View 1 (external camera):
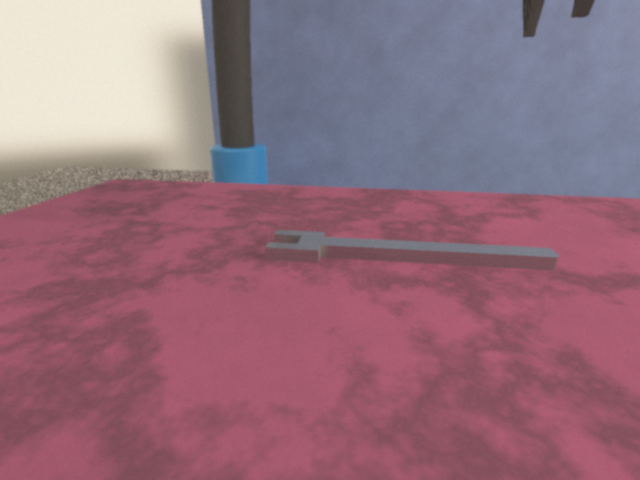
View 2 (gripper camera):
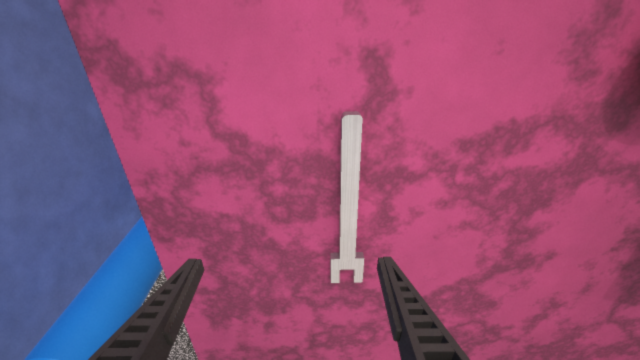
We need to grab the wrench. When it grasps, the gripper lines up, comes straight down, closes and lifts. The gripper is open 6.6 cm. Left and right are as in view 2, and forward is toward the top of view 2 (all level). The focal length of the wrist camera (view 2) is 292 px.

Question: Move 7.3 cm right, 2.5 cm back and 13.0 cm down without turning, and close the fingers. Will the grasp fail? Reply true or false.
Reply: true

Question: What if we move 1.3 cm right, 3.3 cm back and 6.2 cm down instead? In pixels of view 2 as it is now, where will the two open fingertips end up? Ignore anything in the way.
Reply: [268, 225] and [374, 224]

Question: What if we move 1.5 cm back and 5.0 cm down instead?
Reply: [238, 214] and [358, 213]

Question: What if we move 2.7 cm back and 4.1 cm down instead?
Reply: [238, 242] and [358, 241]

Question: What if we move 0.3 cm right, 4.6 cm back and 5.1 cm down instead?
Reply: [251, 254] and [359, 253]

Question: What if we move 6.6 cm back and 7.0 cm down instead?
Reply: [255, 254] and [349, 253]

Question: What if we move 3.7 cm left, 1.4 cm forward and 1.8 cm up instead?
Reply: [49, 277] and [271, 275]

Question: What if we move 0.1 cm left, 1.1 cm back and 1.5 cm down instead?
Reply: [218, 257] and [367, 255]

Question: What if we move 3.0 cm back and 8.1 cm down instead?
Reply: [252, 204] and [350, 203]
